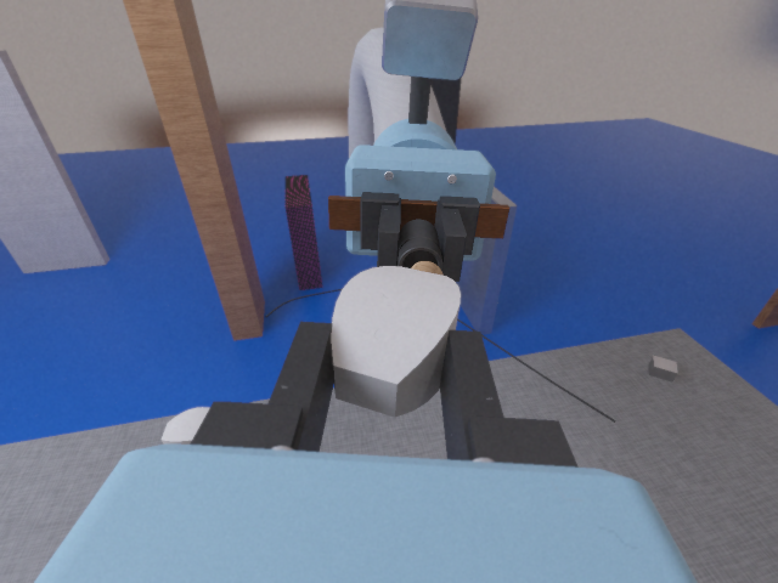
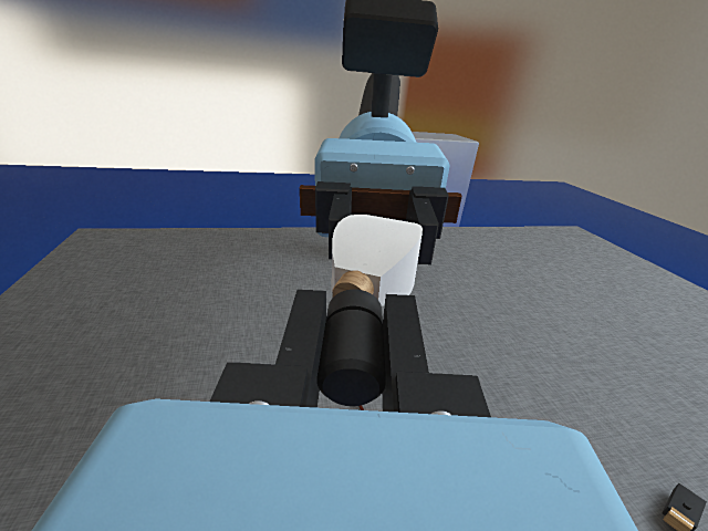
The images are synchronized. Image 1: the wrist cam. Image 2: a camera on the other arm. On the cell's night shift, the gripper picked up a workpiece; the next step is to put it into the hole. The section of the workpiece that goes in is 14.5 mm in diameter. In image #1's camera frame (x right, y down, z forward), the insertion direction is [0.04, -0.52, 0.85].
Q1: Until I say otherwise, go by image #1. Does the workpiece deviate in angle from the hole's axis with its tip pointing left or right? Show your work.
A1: Tip at [427, 275]
50 mm back along its center line: [386, 351]
If it were straight, that would be at [434, 353]
The difference has a component of 48.3 px left
At about 3.17 px/mm, that's 48.3 / 3.17 = 15.2 mm
Its back end leans asin(15.2 / 50) = 18° that way, so its tip points right
Answer: Right
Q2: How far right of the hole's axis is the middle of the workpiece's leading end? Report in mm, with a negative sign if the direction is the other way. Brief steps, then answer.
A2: Tip at [427, 275], hole at [420, 267]
Gap along the axis ≈ 7.0 mm
Pushed straight in, it lands at [426, 267]
Its miss has a component of 5.8 px right
Scale that way ≈ 2.3 px/mm
Offset = 5.8 / 2.3 = 2.5 mm
Answer: 2.5
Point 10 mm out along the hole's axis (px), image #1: [421, 278]
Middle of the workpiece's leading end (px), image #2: [348, 298]
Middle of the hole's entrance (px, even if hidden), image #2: [354, 310]
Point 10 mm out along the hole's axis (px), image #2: [355, 294]
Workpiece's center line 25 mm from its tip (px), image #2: [368, 268]
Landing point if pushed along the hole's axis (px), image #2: [348, 309]
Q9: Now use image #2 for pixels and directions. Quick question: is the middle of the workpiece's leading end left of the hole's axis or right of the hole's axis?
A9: Left
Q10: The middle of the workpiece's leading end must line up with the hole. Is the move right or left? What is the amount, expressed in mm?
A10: 2.5 mm right
